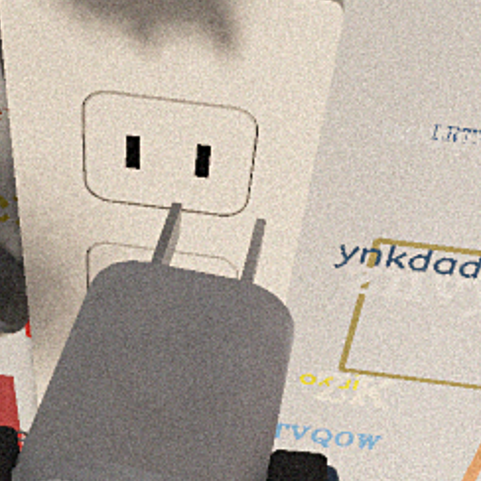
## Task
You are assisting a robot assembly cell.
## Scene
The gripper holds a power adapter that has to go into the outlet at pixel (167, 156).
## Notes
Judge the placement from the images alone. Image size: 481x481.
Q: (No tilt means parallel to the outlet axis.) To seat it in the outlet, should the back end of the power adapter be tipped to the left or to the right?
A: right
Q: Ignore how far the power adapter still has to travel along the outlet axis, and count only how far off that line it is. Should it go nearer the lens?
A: No
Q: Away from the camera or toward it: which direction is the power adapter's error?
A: Toward the camera.
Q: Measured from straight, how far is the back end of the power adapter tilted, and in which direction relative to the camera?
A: 2°, toward the camera
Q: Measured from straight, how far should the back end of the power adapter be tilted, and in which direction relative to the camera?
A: 2°, away from the camera
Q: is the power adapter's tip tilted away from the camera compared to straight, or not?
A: yes
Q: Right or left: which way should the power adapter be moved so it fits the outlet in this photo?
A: left
